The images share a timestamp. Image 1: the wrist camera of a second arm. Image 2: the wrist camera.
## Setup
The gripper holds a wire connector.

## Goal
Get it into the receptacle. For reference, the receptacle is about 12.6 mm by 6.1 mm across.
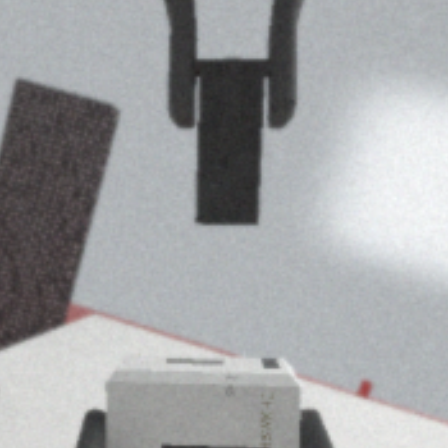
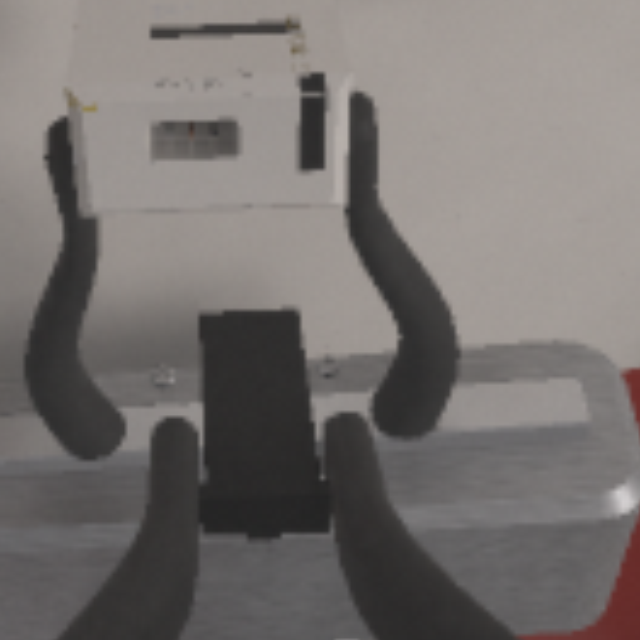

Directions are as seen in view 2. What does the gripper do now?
Swing the wire connector's tail end 2.1 degrees toward the camera, pivoting on its tip. Shift the wire connector 6.2 mm left and 9.4 mm toward the camera. Then guide it straight in.
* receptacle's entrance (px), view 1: [193, 361]
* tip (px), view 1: [226, 225]
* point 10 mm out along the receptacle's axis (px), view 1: [194, 314]
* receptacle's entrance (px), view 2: [192, 140]
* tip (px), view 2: [249, 326]
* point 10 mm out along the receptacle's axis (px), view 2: [193, 180]
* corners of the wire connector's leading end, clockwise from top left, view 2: [198, 310], [299, 306], [298, 340], [200, 344]
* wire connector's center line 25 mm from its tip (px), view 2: [262, 482]
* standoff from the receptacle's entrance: 28.5 mm
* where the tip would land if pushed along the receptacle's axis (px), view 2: [240, 196]
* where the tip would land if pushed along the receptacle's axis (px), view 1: [223, 370]

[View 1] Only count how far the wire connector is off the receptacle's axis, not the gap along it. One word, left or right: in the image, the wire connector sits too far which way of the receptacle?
right

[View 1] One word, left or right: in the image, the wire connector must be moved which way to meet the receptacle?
left
